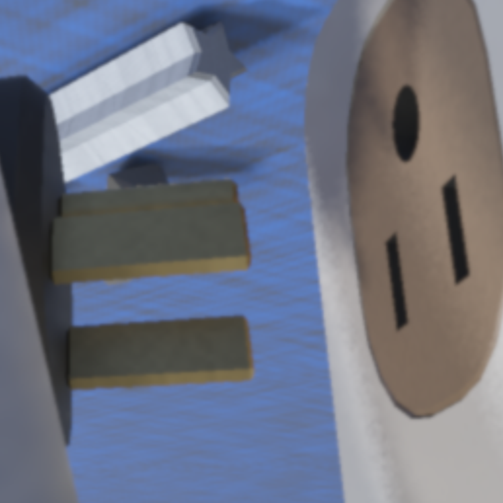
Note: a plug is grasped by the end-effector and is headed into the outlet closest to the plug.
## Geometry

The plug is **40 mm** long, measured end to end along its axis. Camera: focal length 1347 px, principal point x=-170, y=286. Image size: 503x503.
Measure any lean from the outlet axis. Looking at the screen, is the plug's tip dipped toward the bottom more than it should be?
No
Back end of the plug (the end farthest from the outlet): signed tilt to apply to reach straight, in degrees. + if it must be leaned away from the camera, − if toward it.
-10°
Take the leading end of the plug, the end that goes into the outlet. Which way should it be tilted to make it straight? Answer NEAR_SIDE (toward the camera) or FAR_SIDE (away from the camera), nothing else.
FAR_SIDE
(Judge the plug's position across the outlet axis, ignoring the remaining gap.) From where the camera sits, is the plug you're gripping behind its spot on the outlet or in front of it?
Behind
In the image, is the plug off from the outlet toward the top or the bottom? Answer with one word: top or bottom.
bottom
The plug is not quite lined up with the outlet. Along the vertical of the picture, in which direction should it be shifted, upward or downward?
Upward
